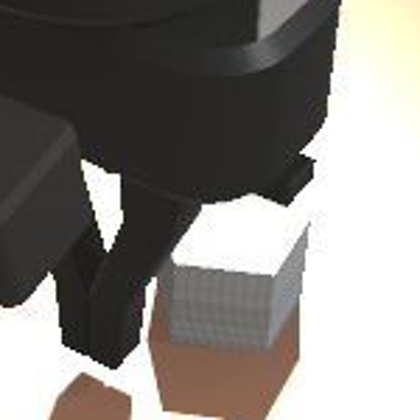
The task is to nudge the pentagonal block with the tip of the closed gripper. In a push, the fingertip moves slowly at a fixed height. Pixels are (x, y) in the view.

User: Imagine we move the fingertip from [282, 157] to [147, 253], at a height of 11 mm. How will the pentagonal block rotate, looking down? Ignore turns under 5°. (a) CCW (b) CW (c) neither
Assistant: a
